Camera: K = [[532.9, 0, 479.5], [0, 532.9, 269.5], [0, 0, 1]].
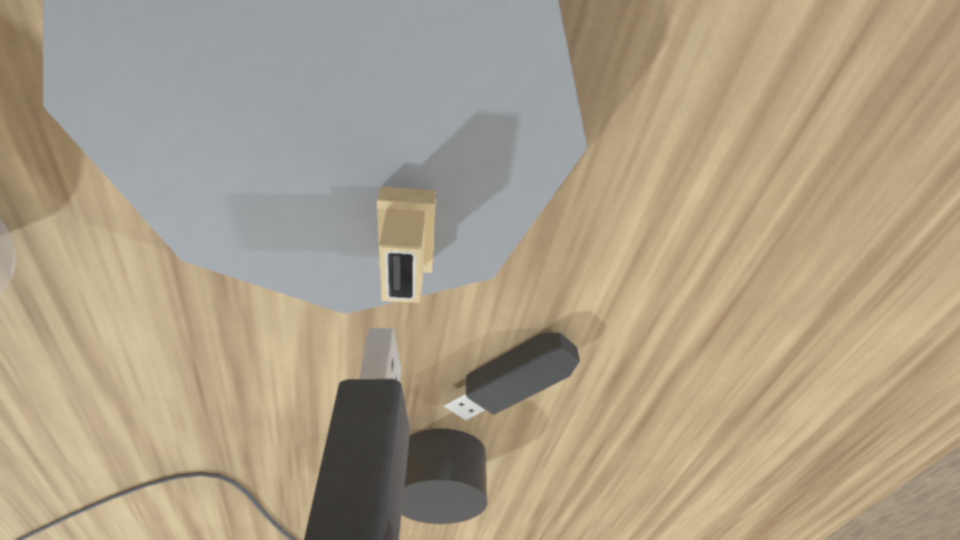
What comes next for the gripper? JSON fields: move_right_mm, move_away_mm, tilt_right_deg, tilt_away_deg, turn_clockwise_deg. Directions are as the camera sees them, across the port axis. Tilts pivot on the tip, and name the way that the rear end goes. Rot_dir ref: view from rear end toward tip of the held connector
{"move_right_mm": 0.9, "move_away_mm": 0.0, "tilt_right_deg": 0, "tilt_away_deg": -2, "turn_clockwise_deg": 6}

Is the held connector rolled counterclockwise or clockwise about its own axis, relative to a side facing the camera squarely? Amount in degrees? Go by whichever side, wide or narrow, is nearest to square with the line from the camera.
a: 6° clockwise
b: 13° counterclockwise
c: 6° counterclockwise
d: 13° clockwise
b
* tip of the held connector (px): (385,348)
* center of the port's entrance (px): (400,276)
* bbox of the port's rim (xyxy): [387, 252, 413, 298]
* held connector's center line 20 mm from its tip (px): (369,449)
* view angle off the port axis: 42°
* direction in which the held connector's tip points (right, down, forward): [-0.01, -0.68, 0.73]
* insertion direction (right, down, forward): [-0.02, -0.66, 0.75]
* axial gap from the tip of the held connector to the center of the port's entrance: 20.1 mm
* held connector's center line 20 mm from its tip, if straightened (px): (370,447)
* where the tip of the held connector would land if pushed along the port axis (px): (396,275)
